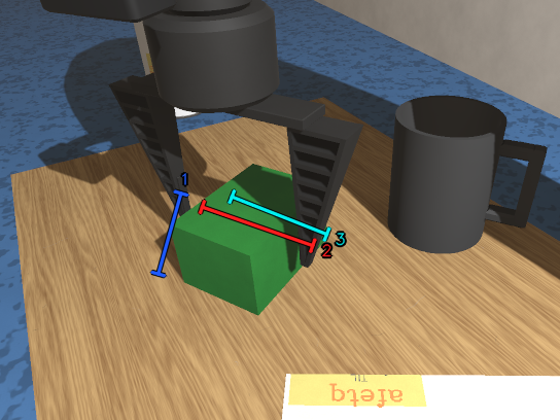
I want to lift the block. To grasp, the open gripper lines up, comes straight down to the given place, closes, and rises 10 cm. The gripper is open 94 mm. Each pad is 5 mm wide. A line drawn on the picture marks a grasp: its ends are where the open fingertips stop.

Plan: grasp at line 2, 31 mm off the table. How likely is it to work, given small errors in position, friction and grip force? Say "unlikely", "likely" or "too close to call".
likely
